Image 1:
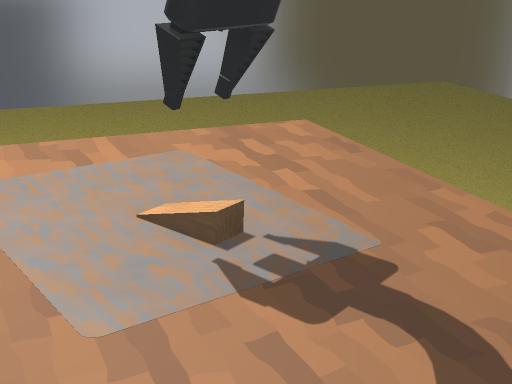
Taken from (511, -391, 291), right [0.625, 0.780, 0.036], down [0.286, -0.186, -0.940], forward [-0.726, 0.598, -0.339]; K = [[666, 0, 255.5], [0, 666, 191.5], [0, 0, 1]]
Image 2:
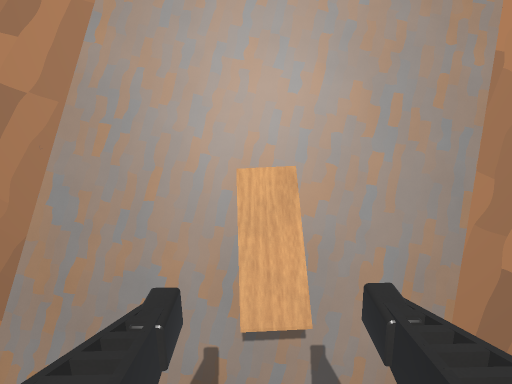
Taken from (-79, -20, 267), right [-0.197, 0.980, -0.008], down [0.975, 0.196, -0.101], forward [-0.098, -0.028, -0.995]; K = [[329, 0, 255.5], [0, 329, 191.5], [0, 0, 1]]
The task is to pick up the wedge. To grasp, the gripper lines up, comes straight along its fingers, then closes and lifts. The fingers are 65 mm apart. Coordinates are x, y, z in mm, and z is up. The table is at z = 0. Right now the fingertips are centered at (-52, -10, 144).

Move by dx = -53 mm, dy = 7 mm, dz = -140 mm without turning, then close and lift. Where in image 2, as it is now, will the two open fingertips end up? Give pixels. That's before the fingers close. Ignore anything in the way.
(245, 198) and (326, 196)

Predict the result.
A finger hits the wedge on the way in.
